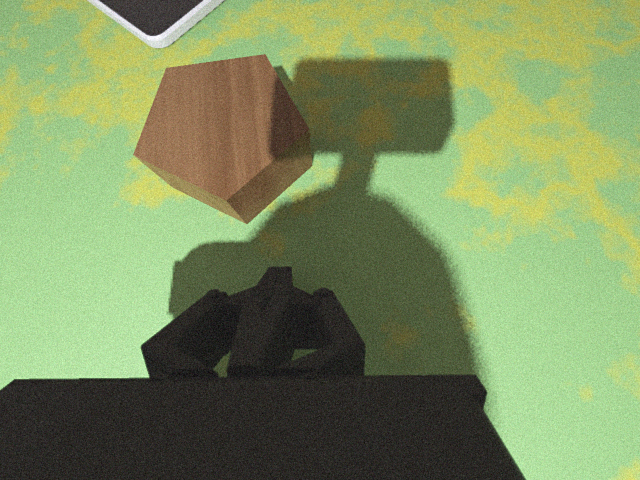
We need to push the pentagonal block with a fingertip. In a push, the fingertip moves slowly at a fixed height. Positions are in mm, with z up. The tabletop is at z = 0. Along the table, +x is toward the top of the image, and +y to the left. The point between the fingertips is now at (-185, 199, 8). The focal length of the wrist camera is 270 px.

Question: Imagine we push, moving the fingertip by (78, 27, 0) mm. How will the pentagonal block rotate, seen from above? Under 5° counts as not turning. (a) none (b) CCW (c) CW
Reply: a
